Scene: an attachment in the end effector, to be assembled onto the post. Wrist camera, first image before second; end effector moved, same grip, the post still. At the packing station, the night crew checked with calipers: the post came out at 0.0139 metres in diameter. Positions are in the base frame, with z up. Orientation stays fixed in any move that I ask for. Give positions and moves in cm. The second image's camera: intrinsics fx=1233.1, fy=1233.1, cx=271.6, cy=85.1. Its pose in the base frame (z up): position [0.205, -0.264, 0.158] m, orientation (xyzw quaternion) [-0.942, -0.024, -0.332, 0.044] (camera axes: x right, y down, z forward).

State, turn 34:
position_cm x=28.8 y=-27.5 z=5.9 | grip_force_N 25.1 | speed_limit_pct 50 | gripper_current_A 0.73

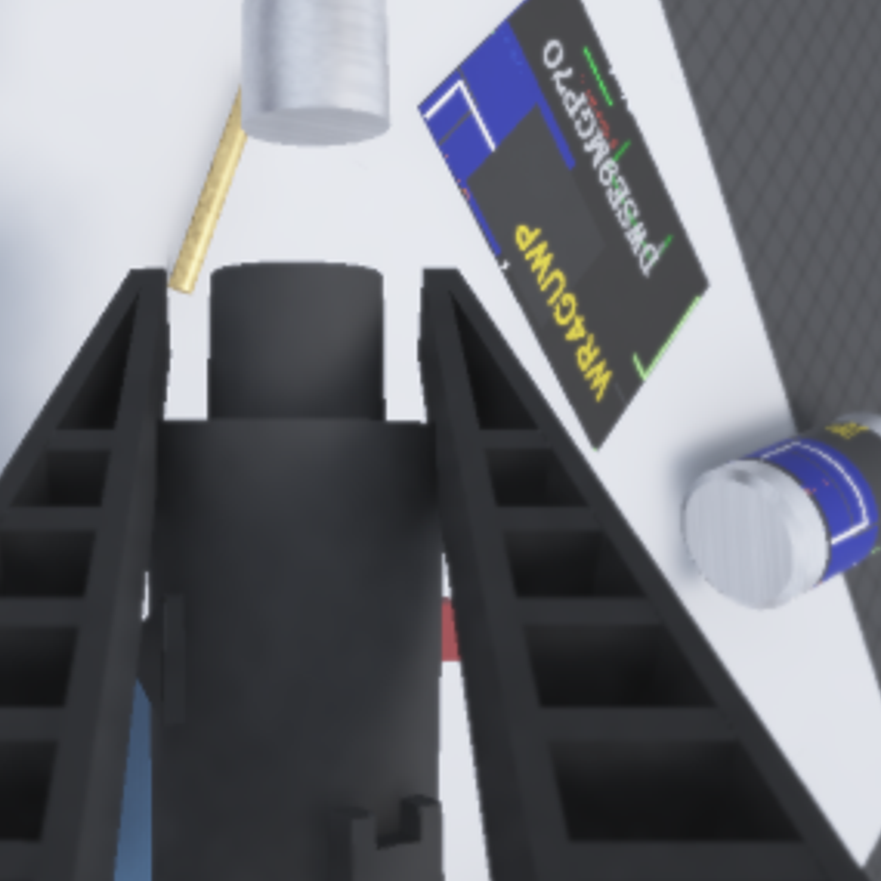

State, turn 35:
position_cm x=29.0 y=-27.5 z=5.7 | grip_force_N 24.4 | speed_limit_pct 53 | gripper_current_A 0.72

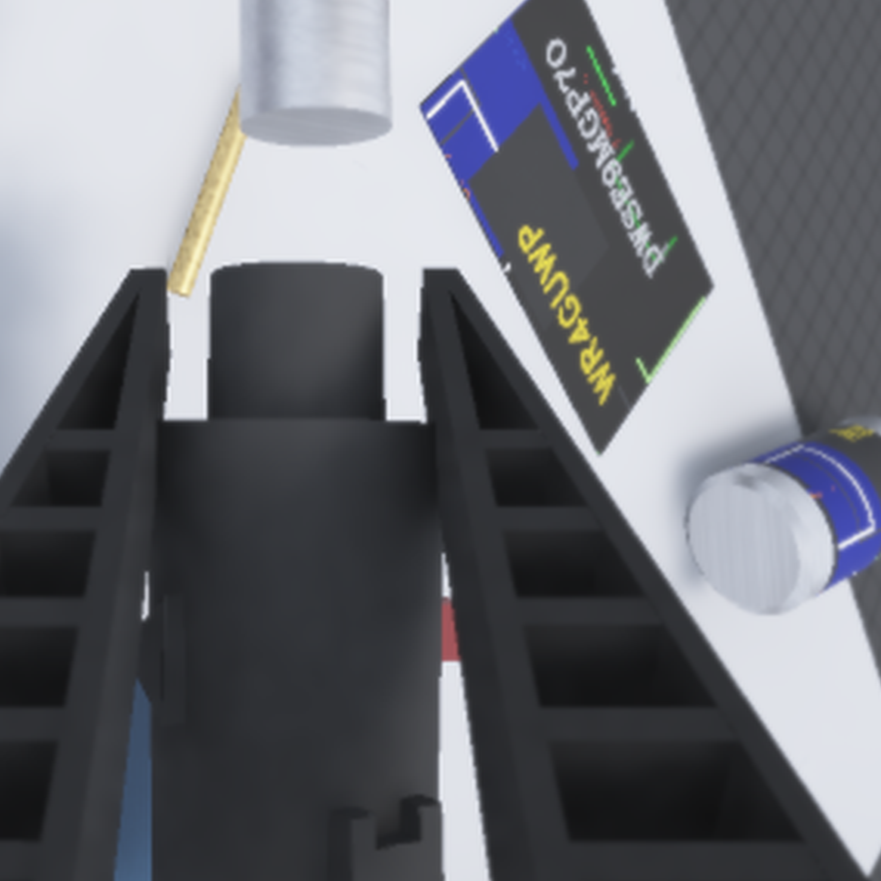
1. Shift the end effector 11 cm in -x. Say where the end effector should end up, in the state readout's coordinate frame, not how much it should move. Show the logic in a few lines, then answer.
Now at x=29.0 y=-27.5 z=5.7
Move by x=-11.0 y=0.0 z=0.0
x: 29.0 - 11.0 = 18.0
y: -27.5 + 0.0 = -27.5
z: 5.7 + 0.0 = 5.7
Final answer: x=18.0 y=-27.5 z=5.7
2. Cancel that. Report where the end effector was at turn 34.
x=28.8 y=-27.5 z=5.9
